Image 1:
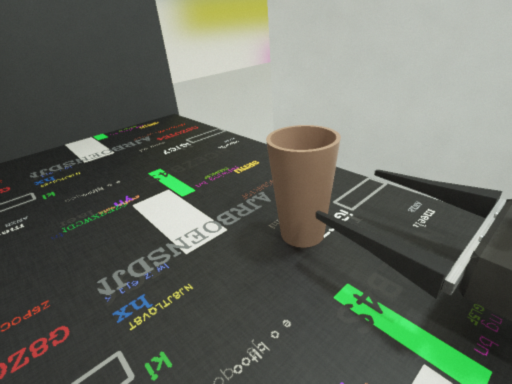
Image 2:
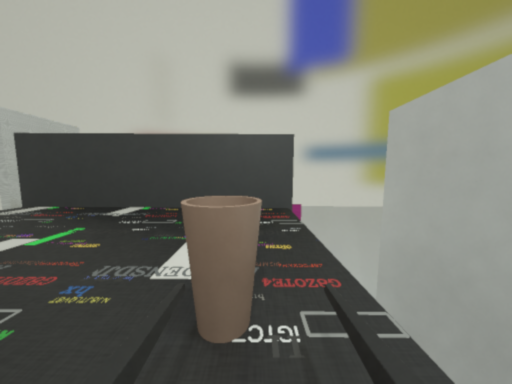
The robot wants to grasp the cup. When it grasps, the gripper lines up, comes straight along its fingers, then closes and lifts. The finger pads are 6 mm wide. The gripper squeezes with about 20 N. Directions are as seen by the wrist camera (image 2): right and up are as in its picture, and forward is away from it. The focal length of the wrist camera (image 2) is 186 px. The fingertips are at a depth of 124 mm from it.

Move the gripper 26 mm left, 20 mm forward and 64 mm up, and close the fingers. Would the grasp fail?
Yes
